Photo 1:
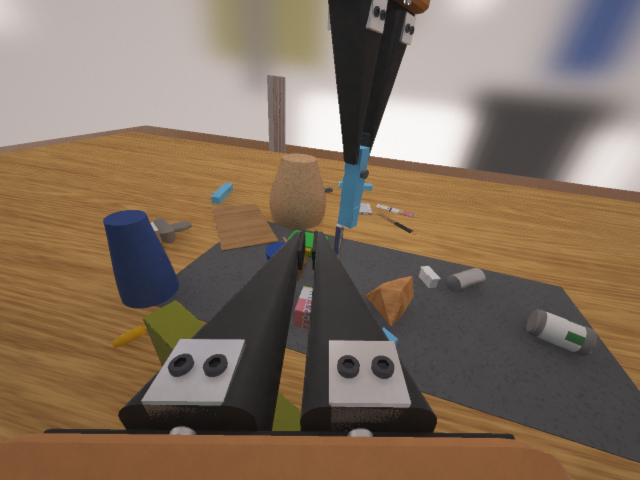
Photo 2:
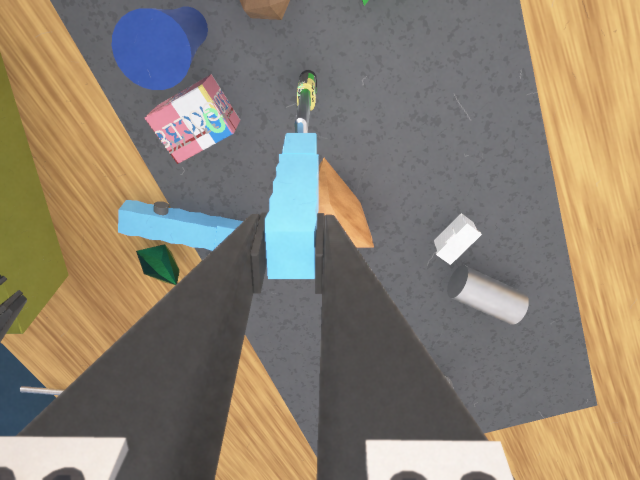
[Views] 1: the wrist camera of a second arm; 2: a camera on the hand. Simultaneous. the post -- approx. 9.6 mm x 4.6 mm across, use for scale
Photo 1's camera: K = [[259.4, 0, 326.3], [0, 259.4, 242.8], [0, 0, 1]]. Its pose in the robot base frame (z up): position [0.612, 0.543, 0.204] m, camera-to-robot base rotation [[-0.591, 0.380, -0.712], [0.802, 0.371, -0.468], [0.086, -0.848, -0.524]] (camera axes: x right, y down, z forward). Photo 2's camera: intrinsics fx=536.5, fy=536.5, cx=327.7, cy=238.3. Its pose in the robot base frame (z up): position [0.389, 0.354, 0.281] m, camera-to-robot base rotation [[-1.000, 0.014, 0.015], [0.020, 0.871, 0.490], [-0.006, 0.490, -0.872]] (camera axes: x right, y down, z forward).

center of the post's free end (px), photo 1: [340, 225]
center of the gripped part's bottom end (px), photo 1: [347, 224]
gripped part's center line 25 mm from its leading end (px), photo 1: [350, 201]
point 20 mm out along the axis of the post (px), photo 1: [342, 207]
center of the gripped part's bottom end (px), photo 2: [301, 153]
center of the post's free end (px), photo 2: [300, 131]
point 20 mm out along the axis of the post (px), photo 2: [297, 148]
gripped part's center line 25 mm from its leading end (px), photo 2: [298, 179]
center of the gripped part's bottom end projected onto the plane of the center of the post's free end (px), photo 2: [302, 150]
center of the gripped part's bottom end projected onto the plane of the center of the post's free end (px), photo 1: [346, 227]

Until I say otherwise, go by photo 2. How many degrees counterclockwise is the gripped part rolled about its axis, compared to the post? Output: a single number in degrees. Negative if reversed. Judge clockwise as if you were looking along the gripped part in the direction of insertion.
-2

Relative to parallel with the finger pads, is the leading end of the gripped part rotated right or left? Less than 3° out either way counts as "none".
none

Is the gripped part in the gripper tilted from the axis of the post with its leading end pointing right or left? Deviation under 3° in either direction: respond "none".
none

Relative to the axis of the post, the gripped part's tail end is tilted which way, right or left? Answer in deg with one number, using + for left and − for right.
-1

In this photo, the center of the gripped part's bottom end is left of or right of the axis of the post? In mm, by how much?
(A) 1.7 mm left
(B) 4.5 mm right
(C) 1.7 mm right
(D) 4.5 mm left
C

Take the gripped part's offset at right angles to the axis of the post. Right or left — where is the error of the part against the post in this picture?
Right

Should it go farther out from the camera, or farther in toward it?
Farther in toward the camera, 7.6 mm.

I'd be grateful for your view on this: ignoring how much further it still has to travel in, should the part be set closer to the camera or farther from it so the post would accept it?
closer

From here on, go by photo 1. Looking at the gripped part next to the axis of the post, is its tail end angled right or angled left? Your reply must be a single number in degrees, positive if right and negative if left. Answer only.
0

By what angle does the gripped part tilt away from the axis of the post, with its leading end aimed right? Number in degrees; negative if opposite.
0

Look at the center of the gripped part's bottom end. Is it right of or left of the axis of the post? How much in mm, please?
6.9 mm right

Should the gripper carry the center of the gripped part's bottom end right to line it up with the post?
no
